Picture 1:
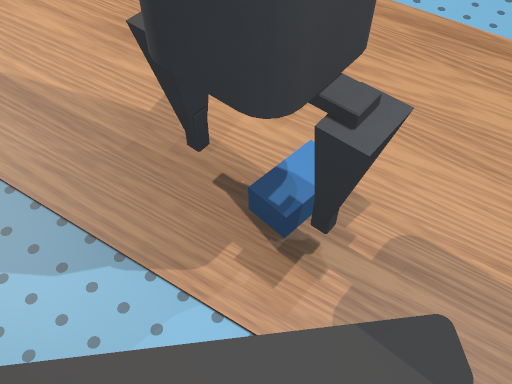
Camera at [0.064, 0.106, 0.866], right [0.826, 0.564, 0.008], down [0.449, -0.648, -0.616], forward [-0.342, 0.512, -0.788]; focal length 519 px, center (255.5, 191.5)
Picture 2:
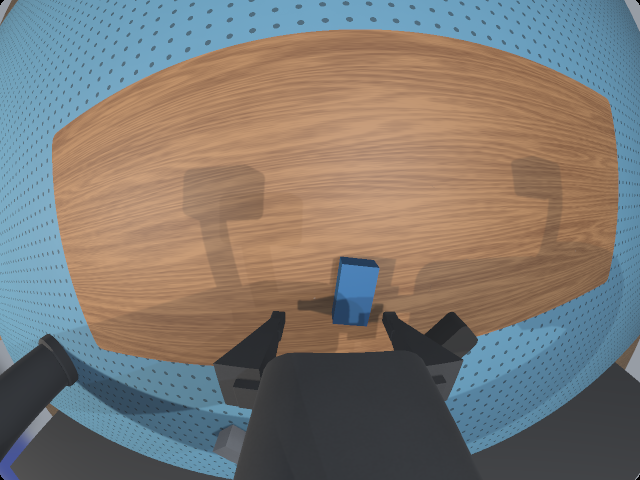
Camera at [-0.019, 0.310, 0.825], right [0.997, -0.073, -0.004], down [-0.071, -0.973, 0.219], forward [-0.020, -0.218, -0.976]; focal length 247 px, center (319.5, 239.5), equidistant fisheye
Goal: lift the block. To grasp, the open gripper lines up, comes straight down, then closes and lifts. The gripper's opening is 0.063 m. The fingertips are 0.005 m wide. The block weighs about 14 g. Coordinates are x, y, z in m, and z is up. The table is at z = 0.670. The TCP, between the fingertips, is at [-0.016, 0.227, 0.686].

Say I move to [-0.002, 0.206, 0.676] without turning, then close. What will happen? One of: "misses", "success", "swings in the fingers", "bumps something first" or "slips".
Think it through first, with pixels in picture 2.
Open fingertips: [311, 333] and [397, 331]
Their height above the table: 0.006 m
Way in: clear.
Between the pads: nothing. They close 0.010 m to the side of it.
Answer: misses

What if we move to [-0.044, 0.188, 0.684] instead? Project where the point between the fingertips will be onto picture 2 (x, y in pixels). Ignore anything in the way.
[298, 363]
